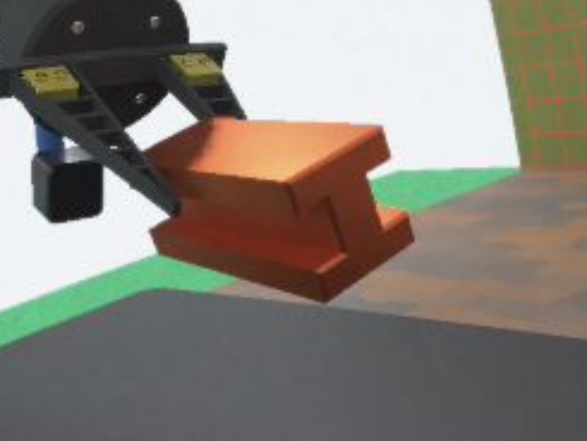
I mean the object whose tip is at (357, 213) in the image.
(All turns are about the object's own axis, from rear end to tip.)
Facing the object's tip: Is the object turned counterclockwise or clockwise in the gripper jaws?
counterclockwise

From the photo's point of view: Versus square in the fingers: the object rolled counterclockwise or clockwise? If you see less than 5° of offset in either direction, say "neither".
counterclockwise

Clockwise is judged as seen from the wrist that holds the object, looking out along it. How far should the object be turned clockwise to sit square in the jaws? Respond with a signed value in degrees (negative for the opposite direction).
-18

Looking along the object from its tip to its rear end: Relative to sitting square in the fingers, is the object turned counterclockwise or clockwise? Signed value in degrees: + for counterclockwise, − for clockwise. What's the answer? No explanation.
18
